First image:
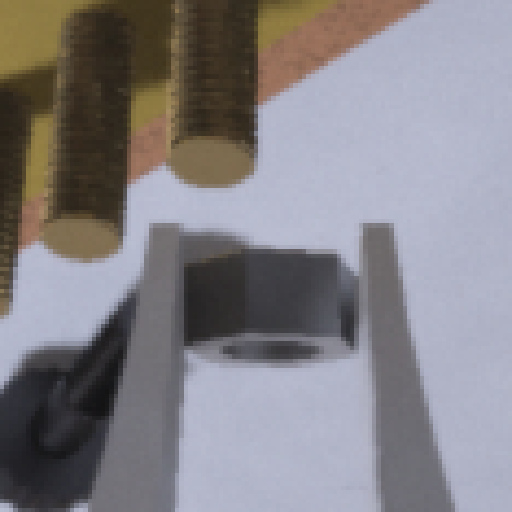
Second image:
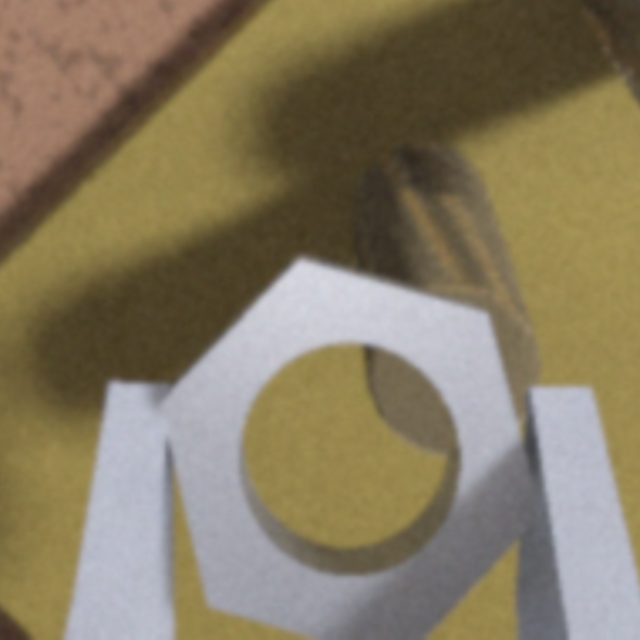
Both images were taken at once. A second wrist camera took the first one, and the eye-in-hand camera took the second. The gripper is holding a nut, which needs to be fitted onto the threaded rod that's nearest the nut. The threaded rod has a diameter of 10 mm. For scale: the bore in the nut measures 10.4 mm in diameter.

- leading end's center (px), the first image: (271, 269)
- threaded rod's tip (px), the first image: (211, 165)
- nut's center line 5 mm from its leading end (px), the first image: (271, 317)
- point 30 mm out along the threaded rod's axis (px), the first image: (204, 428)
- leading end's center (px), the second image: (345, 437)
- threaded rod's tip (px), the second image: (453, 373)
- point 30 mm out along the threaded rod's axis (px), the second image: (504, 626)
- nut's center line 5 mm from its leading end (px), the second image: (347, 449)
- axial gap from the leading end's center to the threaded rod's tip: 12.1 mm
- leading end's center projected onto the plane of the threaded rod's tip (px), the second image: (340, 353)
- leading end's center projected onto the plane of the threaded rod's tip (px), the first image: (271, 171)
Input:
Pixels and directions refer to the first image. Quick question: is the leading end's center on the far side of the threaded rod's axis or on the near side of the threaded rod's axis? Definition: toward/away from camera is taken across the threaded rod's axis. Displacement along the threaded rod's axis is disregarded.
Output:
far side
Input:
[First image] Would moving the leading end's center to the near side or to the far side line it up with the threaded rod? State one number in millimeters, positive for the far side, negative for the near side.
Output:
-0.9
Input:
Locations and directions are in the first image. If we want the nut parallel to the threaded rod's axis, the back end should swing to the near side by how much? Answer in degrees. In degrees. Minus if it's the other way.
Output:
15
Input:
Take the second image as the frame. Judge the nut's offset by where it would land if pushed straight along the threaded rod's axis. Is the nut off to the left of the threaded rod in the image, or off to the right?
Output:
It's off to the left.
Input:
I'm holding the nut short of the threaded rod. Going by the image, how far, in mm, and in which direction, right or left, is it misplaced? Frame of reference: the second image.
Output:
6.1 mm, left
